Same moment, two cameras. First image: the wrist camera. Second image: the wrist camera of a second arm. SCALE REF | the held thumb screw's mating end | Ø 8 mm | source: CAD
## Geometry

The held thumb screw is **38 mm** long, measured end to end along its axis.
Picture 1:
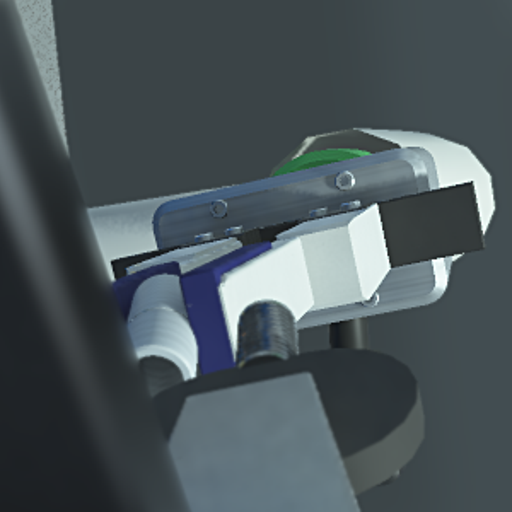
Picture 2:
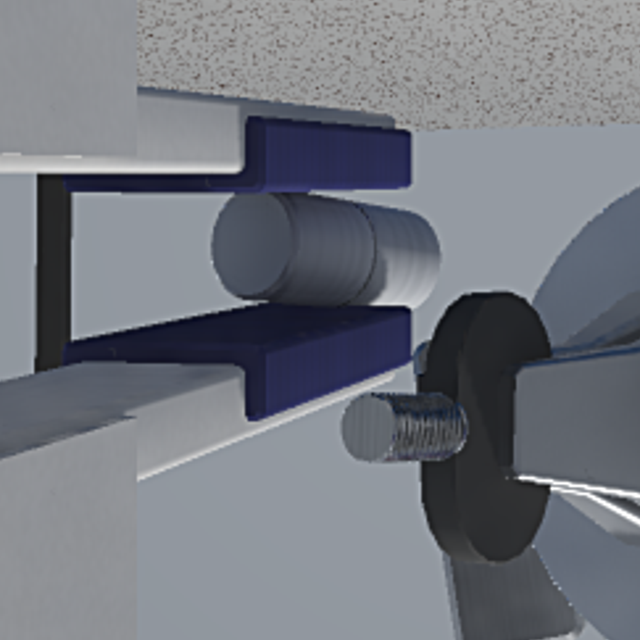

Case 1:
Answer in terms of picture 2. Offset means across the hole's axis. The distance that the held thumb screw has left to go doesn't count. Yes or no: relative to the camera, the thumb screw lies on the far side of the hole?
Yes

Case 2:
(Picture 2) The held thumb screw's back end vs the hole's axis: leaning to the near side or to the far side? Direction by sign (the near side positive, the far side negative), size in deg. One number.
-1.6

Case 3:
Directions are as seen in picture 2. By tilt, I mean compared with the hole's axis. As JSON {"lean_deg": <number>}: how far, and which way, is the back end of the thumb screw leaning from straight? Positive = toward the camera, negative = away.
{"lean_deg": -1.6}
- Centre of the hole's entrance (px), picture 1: [154, 381]
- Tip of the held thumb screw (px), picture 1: [267, 325]
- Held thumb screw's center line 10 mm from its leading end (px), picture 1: [267, 361]
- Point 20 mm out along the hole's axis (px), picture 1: [140, 464]
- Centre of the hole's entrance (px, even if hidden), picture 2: [400, 261]
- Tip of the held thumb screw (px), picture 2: [367, 427]
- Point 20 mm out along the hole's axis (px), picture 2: [502, 275]
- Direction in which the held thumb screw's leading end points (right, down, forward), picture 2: [-0.50, -0.12, -0.86]
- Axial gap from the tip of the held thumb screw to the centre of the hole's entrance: 5.1 mm
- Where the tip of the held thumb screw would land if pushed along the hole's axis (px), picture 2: [338, 428]
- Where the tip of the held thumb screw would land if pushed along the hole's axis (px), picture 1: [267, 307]

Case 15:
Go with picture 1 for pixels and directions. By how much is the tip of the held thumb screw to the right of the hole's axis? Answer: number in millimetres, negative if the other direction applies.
+14.6
